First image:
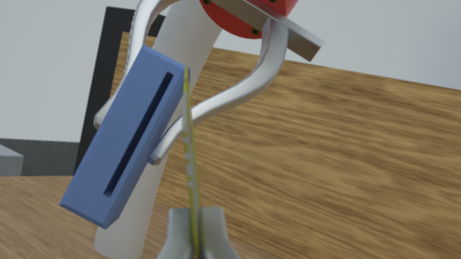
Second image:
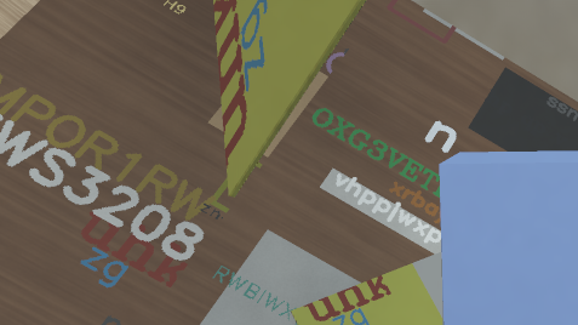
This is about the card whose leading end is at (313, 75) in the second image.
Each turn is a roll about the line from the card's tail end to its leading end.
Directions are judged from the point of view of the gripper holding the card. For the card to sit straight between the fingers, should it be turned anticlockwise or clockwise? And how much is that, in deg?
4° clockwise
